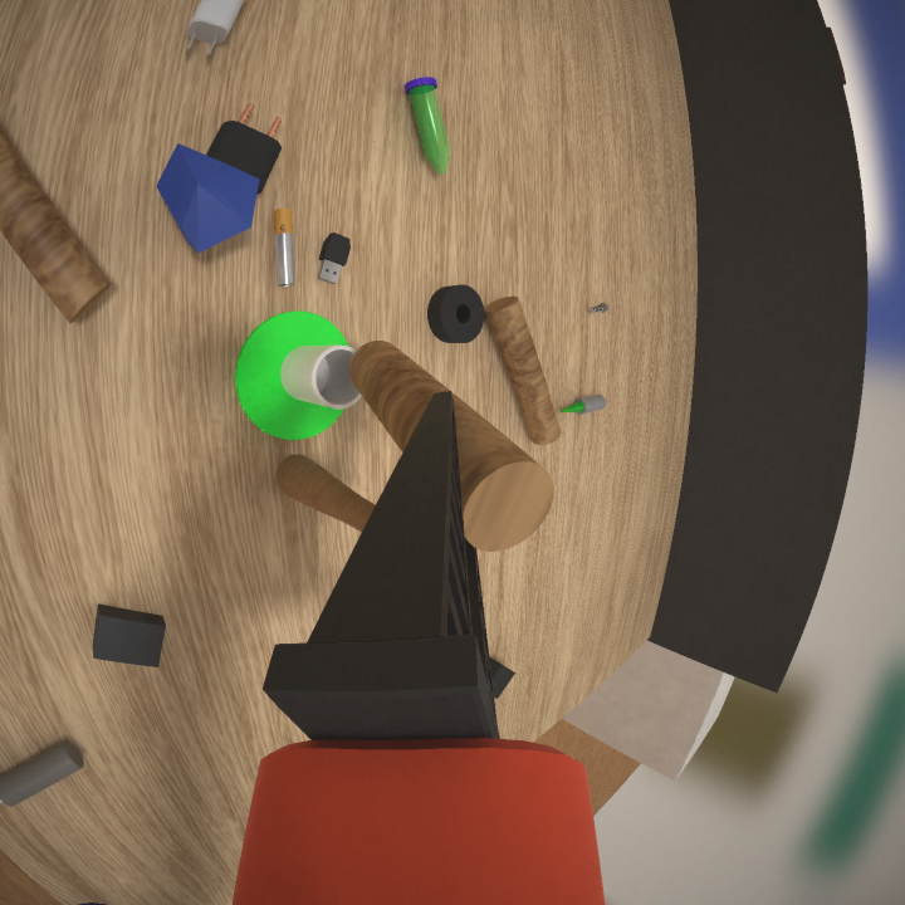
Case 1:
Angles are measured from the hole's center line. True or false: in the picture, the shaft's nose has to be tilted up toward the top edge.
False
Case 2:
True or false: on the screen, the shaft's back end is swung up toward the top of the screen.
False
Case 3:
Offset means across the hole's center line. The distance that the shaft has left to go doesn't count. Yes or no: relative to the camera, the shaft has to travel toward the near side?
Yes
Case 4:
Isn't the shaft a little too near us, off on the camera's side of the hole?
No
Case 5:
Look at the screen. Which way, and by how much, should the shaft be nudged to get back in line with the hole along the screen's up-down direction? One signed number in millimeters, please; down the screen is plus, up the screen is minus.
+6.5 mm
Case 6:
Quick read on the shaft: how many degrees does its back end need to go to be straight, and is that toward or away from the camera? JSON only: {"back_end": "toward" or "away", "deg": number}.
{"back_end": "away", "deg": 14.6}
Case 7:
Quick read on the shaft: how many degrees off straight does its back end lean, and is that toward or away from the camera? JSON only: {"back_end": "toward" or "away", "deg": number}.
{"back_end": "toward", "deg": 14.6}
